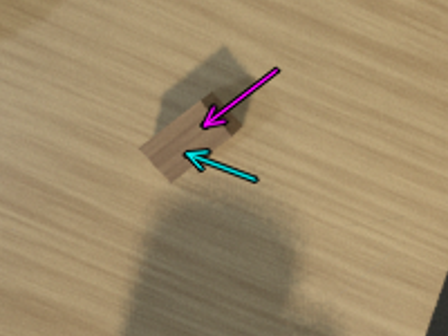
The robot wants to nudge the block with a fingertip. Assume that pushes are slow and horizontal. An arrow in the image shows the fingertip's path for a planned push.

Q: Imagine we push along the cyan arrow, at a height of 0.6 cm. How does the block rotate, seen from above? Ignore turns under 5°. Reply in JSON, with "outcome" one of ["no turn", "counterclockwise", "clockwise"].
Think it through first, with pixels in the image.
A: The push goes from [255, 179] to [187, 153].
In the image, it goes mostly left.
The center of mass is at [191, 137].
The push's line passes below the center of mass.
Pushing left, below the center of mass, turns it clockwise.
Answer: {"outcome": "clockwise"}
